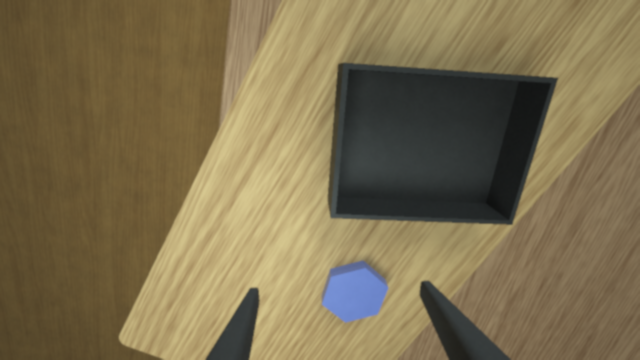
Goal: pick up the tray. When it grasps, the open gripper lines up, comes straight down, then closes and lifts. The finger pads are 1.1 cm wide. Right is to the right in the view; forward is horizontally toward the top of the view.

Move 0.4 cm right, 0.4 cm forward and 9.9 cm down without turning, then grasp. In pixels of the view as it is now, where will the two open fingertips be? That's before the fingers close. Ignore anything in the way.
(282, 204) and (381, 201)

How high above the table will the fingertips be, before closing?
4.3 cm

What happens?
The fingers miss it, and close on air.

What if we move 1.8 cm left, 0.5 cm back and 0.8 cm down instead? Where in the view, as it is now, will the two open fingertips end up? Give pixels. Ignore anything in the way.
(227, 293) and (380, 287)

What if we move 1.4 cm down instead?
(262, 277) and (411, 271)
